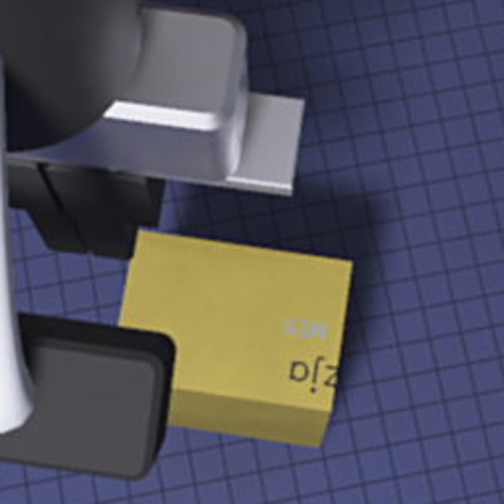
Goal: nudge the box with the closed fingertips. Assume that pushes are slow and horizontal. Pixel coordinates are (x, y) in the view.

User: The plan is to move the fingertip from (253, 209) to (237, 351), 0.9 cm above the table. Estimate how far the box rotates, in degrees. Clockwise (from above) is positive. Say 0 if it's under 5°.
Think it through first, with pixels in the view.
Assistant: In the view, it goes mostly down.
The center of mass is at (234, 347). Projected to the push's height, it's at (236, 366).
The push's line passes through the center of mass.
Pushing down, through the center of mass, slides it with almost no turn.
Answer: 0
